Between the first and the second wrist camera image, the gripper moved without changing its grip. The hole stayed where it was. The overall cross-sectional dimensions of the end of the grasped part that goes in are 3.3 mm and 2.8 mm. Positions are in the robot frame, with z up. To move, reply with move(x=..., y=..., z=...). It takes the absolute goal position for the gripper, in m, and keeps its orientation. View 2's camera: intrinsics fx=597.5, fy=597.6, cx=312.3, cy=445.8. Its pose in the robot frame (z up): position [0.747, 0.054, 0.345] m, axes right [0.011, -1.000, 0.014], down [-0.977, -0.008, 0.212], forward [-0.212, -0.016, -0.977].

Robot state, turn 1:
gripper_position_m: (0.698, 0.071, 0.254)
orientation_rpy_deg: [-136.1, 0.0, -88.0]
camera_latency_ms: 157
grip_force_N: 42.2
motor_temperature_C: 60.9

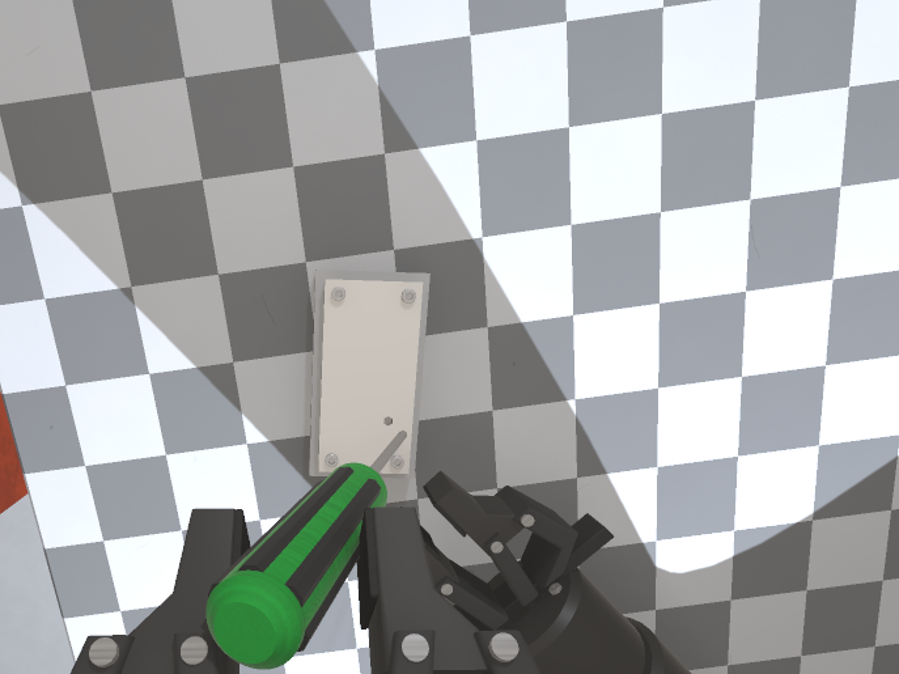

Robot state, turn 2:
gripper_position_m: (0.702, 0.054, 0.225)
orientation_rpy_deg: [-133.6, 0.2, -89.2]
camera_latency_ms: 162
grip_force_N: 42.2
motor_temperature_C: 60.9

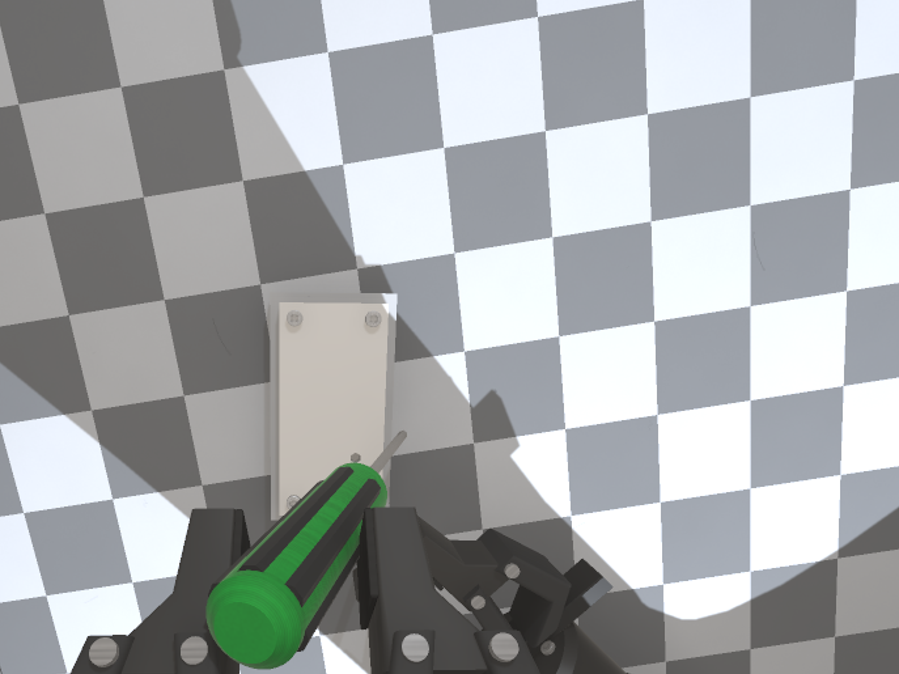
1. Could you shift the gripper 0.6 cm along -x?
move(x=0.696, y=0.054, z=0.225)
